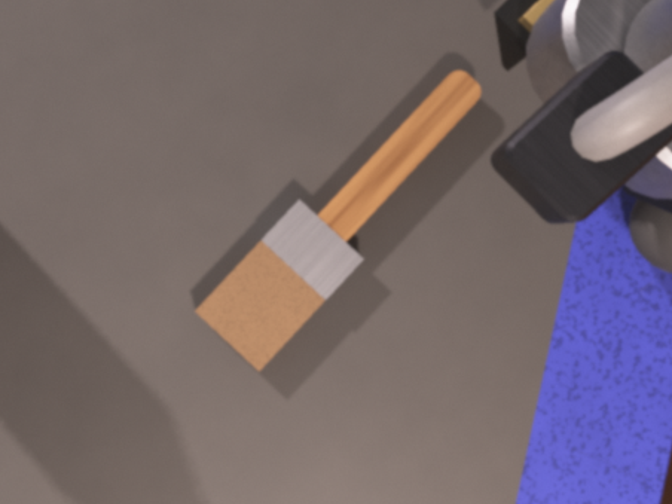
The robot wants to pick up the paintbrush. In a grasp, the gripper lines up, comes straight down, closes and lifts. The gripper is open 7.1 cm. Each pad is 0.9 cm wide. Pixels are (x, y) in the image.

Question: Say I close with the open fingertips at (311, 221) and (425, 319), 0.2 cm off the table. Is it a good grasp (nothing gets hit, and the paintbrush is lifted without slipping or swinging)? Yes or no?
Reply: No
